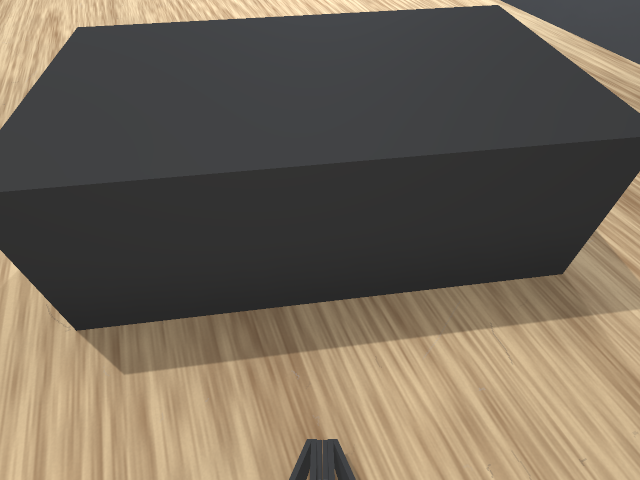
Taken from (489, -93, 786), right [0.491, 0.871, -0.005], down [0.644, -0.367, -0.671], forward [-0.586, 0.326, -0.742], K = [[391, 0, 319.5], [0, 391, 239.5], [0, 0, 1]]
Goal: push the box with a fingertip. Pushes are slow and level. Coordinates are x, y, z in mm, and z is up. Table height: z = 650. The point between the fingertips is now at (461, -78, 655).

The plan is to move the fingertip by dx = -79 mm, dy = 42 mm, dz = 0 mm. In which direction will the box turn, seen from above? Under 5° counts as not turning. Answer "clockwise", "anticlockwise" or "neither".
neither
